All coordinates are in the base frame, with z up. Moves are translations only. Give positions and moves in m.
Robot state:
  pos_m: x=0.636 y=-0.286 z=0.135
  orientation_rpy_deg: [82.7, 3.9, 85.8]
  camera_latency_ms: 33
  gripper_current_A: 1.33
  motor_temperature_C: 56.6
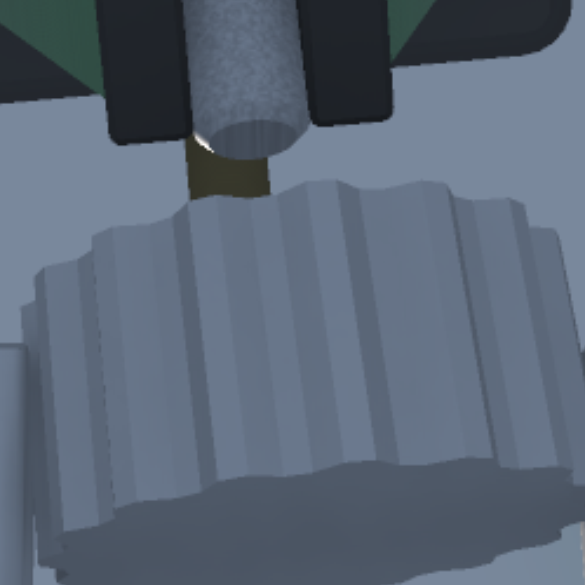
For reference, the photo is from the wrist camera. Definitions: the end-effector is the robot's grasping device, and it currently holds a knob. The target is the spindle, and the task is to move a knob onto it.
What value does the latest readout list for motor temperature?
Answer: 56.6 C
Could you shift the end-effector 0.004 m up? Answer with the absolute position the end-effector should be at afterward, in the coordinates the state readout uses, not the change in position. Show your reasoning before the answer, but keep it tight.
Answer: Now at x=0.636 y=-0.286 z=0.135
Move by x=0.000 y=0.000 z=0.004
x: 0.636 + 0.000 = 0.636
y: -0.286 + 0.000 = -0.286
z: 0.135 + 0.004 = 0.139
Answer: x=0.636 y=-0.286 z=0.139
